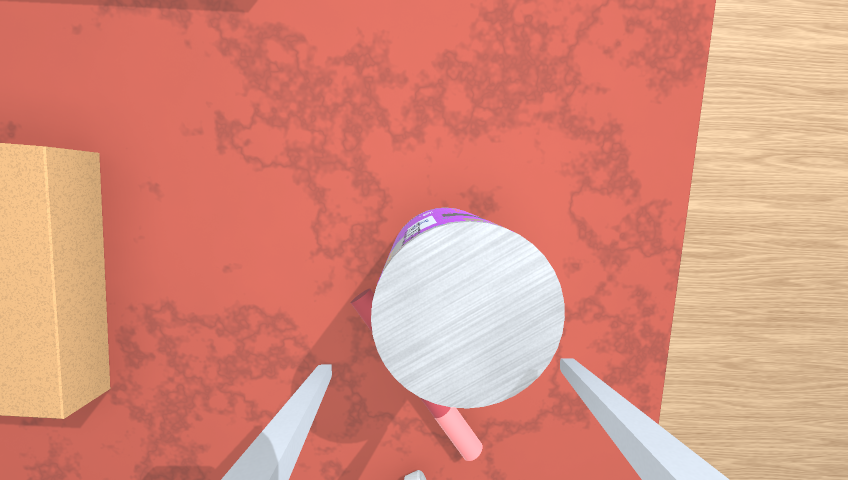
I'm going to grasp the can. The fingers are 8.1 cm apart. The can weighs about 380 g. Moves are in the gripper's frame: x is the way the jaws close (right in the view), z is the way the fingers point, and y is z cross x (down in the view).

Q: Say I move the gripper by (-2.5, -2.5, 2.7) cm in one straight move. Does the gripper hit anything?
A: Yes.

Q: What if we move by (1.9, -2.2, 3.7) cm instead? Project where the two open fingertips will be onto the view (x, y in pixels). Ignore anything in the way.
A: (391, 280) and (570, 277)

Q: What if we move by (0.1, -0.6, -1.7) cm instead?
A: (321, 378) and (588, 371)
